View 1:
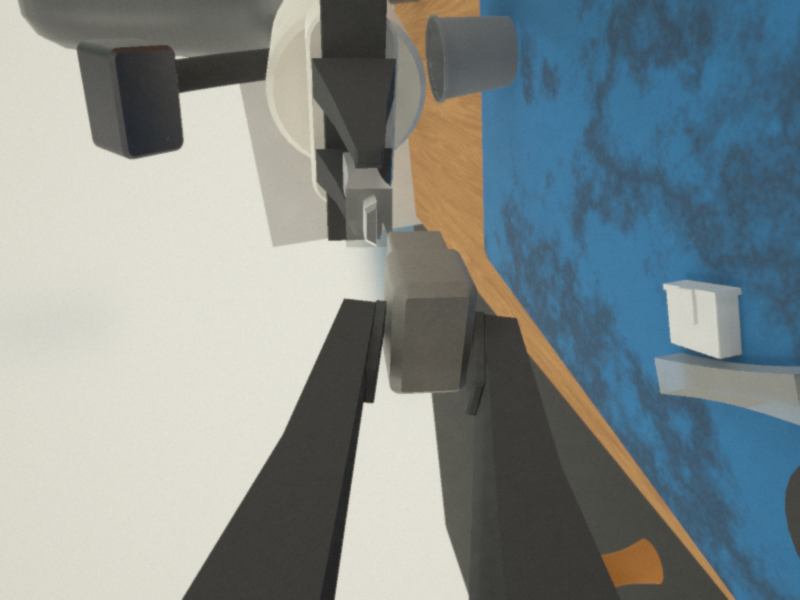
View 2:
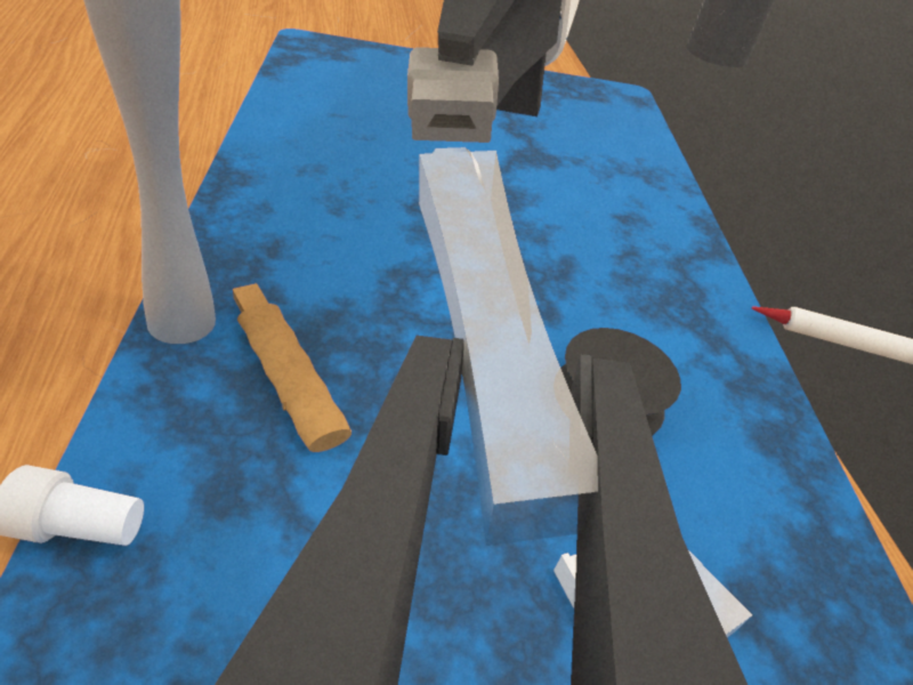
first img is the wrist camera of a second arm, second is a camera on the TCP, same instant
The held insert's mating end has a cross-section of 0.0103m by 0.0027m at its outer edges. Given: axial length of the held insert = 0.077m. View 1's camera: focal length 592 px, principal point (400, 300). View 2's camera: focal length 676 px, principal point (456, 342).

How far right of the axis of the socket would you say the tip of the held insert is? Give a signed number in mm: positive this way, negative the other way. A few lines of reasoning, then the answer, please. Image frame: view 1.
Tip at (371, 226), socket at (412, 274)
Gap along the axis ≈ 22.6 mm
Pushed straight in, it lands at (380, 273)
Its miss has a component of 30.0 px left
Scale that way ≈ 5.3 px/mm
Offset = 30.0 / 5.3 = 5.7 mm
Final answer: -5.7
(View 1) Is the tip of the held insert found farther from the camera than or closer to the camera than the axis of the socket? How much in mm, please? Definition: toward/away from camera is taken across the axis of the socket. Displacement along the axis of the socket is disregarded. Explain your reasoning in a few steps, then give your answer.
View 1: tip at (371, 226), socket at (412, 274)
View 2: tip at (449, 152), socket at (451, 121)
Let g be the gap along the axis, d the offset away from view 1's camera, and s the offset to the right in view 1
s ≈ -5.7 mm
In view 1 it looks 12.8 mm out along the axis: 0.48 g - 0.87 d - 0.05 s = 12.8
In view 2 it looks 5.8 mm out along the axis: 0.49 g + 0.23 d + 0.84 s = 5.8
Solving: g = 22.5 mm, d = -2.0 mm
Final answer: Closer, 2.0 mm
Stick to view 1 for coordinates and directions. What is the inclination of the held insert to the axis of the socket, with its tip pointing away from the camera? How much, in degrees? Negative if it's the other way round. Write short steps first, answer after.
Tip at (371, 226)
50 mm back along its center line: (362, 187)
If it were straight, that would be at (357, 159)
The difference has a component of 27.0 px farther from the camera
At about 3.29 px/mm, that's 27.0 / 3.29 = 8.2 mm
Its back end leans asin(8.2 / 50) = 9° that way, so its tip points closer to the camera
Final answer: -9
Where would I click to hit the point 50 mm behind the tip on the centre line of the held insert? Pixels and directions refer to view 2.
(501, 347)
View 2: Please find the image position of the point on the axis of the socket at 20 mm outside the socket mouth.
(451, 171)
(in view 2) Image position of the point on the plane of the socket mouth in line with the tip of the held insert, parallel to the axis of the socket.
(451, 96)
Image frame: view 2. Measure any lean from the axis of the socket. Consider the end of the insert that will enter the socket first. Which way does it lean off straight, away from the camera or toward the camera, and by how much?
Toward the camera, 2°
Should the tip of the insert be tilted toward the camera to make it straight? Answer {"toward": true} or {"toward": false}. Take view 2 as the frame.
{"toward": false}
